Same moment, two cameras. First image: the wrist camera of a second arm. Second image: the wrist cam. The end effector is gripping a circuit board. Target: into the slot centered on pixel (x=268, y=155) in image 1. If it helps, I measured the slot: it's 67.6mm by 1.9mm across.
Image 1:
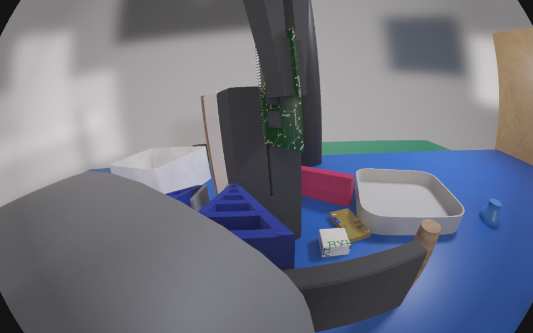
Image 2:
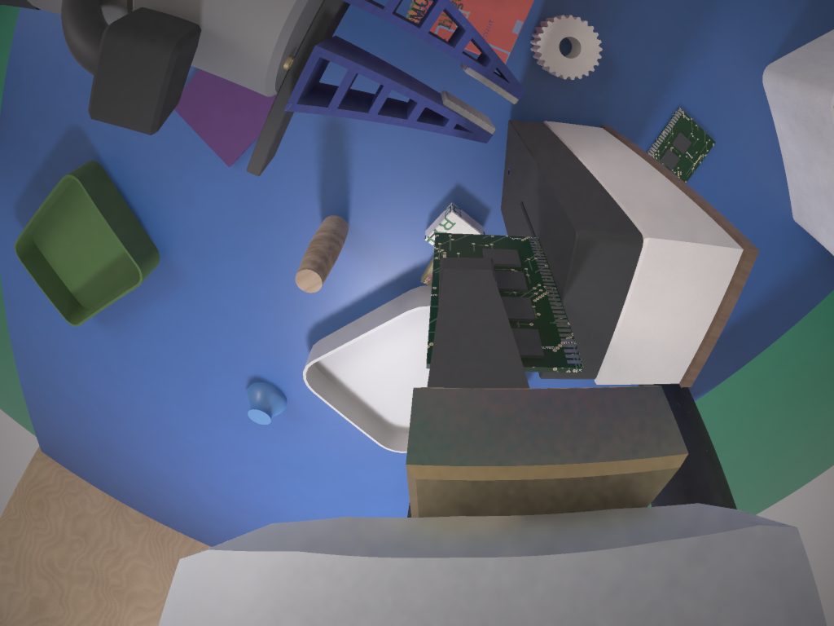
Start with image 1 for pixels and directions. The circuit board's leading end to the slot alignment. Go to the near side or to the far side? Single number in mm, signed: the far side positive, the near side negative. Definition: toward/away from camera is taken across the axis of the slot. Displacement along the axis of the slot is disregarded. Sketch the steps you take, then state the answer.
Image 1: leading end at (259, 94), slot at (268, 155)
Image 2: leading end at (557, 290), slot at (533, 234)
Let g be the gap along the axis, d the offset away from image 1's camera, and s the offset downward in image 1
s ≈ -41.4 mm
In image 1 it looks -18.6 mm out along the axis: 0.58 g + 0.78 d + 0.22 s = -18.6
In image 2 it looks -8.4 mm out along the axis: 0.98 g + 0.14 d + 0.17 s = -8.4
Solving: g = 0.4 mm, d = -12.5 mm
Answer: 12.5

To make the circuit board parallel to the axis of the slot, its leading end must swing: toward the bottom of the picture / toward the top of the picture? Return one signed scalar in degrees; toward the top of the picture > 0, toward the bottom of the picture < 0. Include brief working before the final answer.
Leading end at (259, 94)
30 mm back along its center line: (288, 90)
If it were straight, that would be at (288, 90)
The difference has a component of 0.0 px toward the top of the picture
At about 1.78 px/mm, that's 0.0 / 1.78 = 0.0 mm
Its rear end leans asin(0.0 / 30) = 0° that way
Answer: 0

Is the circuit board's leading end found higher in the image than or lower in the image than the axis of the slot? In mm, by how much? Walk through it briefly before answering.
Leading end at (259, 94), slot at (268, 155)
Gap along the axis ≈ 0.2 mm
Pushed straight in, it lands at (259, 94)
Its miss has a component of 60.1 px toward the top of the picture
Scale that way ≈ 1.45 px/mm
Offset = 60.1 / 1.45 = 41.4 mm
Answer: 41.4 mm higher

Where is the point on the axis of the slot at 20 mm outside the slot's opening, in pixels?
(286, 161)

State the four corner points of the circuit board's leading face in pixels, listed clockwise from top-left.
(254, 48), (256, 49), (265, 141), (263, 141)

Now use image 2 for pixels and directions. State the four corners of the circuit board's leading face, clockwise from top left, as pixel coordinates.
(539, 239), (583, 364), (581, 368), (538, 242)

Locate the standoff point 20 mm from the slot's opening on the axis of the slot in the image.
(483, 231)

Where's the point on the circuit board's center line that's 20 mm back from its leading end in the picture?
(493, 288)

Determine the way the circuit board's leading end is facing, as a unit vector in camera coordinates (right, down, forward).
[1.00, 0.04, -0.06]

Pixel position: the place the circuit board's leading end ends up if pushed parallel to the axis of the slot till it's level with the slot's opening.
(557, 290)
